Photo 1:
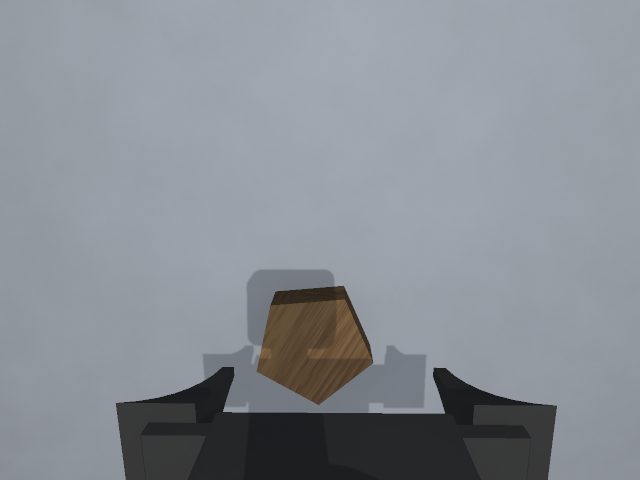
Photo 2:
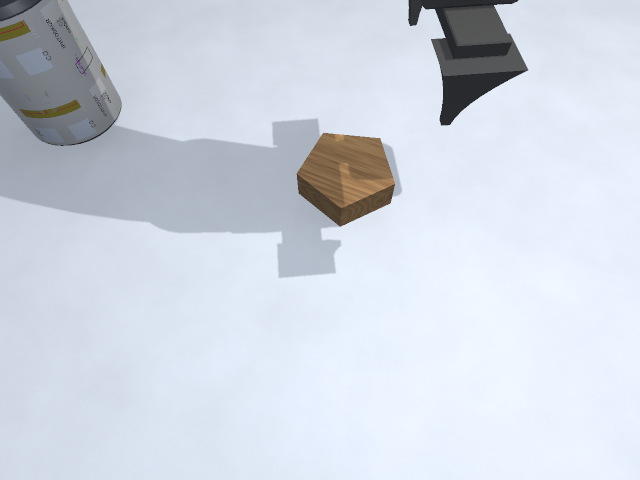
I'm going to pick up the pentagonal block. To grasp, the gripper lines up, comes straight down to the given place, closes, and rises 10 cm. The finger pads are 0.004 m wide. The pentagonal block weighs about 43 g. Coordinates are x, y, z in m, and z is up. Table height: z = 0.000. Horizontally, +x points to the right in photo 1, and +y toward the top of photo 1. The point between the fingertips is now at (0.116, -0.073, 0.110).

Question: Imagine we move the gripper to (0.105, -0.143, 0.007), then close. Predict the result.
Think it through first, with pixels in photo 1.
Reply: Open fingertips: (256, 387) and (371, 388)
Their height above the table: 0.007 m
Way in: clear.
The fingers overlap it by 0.016 m from their tips.
They meet a corner or a slope.
That's too steep for friction to hold.
Answer: It slips out as the fingers close.

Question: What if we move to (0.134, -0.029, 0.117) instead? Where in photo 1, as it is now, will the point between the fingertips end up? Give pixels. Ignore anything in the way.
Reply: (390, 259)

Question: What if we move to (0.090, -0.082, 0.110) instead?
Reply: (262, 392)

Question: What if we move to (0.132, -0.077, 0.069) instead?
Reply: (368, 333)
